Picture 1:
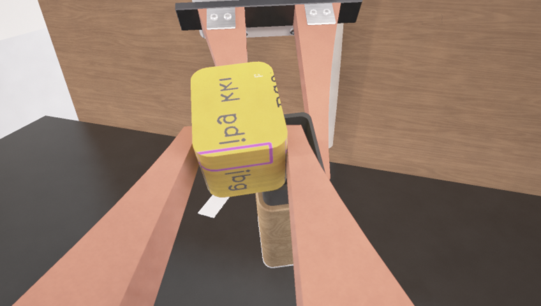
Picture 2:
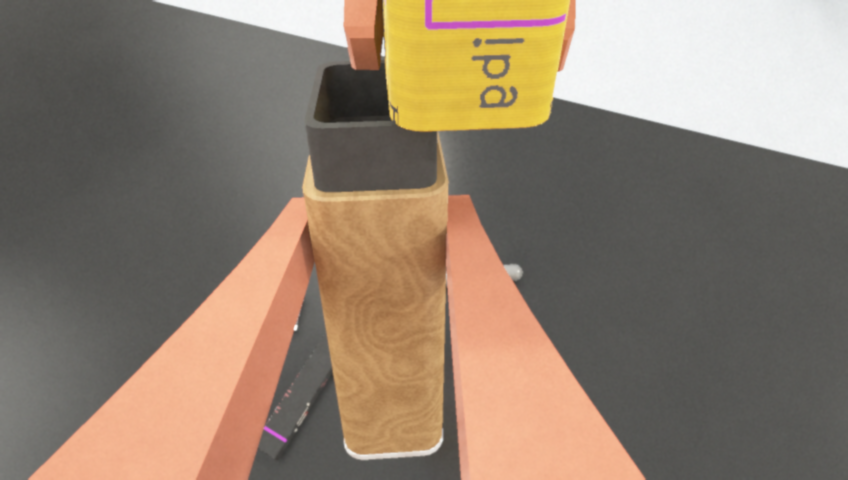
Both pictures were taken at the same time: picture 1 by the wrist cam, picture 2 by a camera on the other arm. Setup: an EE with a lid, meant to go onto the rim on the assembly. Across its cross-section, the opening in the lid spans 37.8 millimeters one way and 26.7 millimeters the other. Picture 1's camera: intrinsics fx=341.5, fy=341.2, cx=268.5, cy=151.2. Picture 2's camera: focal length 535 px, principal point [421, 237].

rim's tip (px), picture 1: [288, 148]
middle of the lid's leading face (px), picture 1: [242, 149]
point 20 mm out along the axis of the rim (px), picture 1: [290, 118]
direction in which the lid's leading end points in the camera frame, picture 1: [0.03, 0.58, 0.81]
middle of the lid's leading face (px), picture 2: [459, 81]
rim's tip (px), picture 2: [371, 89]
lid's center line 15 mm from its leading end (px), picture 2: [463, 7]
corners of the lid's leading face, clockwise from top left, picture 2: [383, 47], [509, 43], [557, 126], [391, 133]
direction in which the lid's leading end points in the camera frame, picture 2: [-0.01, 0.76, 0.65]
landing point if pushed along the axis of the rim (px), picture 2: [459, 88]
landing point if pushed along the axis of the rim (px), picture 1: [243, 151]
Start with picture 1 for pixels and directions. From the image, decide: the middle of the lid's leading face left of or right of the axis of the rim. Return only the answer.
left
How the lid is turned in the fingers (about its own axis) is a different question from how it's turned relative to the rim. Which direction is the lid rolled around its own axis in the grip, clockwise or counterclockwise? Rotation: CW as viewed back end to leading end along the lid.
counterclockwise
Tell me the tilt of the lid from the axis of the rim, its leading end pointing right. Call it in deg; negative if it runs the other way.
0.9
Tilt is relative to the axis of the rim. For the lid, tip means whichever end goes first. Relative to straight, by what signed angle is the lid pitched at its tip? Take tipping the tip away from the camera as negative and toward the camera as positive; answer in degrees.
+3.2°
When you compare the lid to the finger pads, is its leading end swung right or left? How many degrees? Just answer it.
right, 1.0°
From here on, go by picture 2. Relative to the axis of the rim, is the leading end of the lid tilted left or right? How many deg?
left, 0.7°
